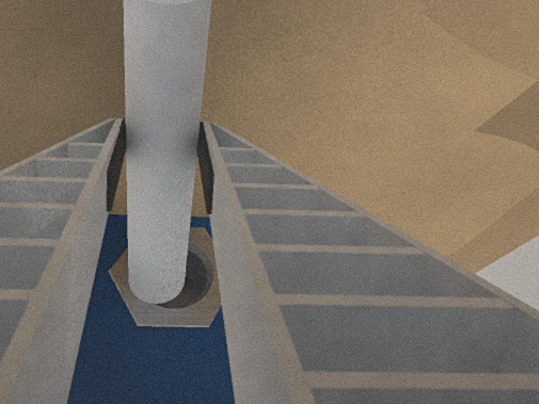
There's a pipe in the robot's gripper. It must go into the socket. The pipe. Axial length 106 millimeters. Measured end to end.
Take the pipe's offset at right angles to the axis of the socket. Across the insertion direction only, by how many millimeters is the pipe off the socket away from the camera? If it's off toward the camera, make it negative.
-2.6 mm
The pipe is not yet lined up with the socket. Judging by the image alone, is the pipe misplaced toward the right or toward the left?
Toward the left
